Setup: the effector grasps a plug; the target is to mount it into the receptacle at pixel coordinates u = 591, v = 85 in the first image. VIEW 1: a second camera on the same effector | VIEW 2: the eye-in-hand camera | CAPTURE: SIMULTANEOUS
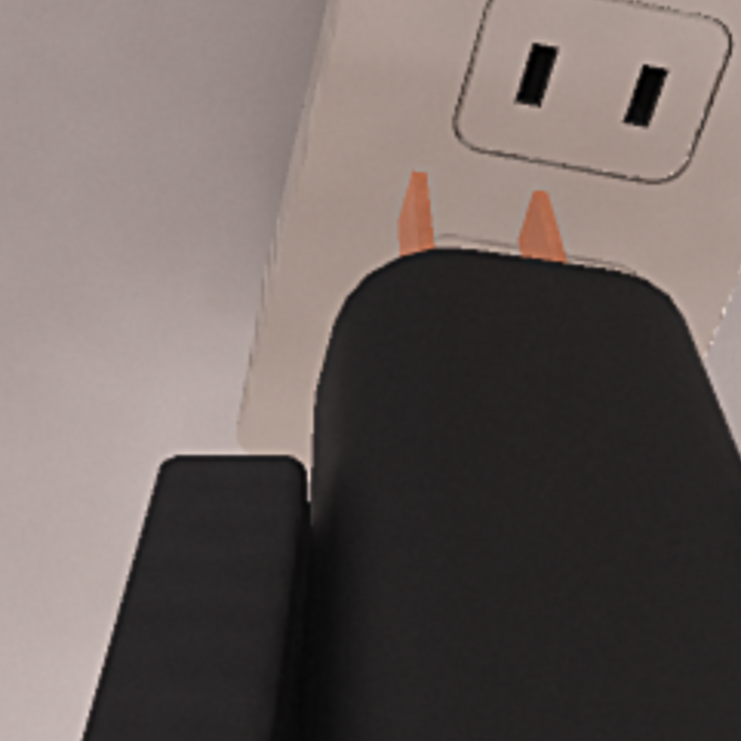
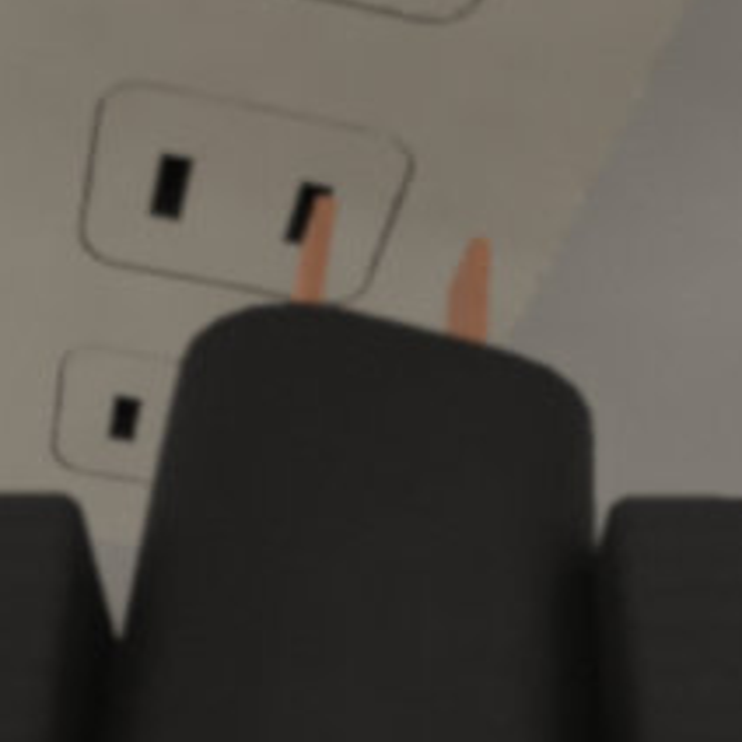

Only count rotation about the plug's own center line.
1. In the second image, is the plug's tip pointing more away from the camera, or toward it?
away
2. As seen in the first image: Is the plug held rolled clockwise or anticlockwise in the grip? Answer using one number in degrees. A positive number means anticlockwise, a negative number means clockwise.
-14
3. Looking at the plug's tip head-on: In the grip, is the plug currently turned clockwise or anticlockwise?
anticlockwise
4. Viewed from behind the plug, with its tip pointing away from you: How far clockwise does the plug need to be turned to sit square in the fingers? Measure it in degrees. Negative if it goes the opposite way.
-14
